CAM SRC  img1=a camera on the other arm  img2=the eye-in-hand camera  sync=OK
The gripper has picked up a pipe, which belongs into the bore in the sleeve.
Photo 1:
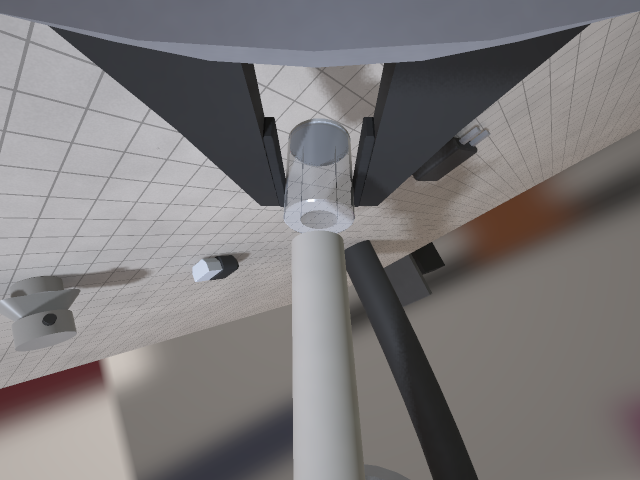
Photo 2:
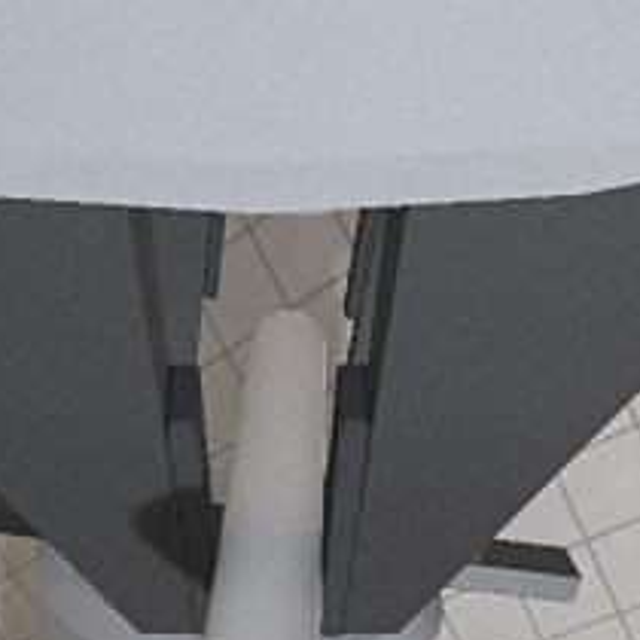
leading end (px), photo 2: [288, 348]

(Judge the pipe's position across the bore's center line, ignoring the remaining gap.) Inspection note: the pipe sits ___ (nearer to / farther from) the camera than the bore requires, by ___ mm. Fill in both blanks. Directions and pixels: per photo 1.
Nearer to, 21 mm
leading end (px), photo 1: [317, 243]
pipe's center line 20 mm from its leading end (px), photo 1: [322, 351]
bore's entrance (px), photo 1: [319, 220]
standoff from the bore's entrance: 18 mm
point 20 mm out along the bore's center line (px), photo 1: [319, 289]
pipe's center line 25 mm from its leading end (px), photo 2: [280, 435]
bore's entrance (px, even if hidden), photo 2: [309, 134]
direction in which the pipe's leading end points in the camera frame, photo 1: [-0.05, -0.89, 0.45]
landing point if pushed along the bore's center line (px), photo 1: [317, 170]

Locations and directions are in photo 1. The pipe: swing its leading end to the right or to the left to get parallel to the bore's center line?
right

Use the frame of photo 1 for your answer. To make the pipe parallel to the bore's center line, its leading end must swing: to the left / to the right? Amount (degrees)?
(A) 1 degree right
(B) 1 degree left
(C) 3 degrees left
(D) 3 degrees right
D

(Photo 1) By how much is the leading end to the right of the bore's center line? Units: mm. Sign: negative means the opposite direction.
0
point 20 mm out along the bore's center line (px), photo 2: [314, 176]
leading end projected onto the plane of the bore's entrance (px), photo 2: [287, 300]
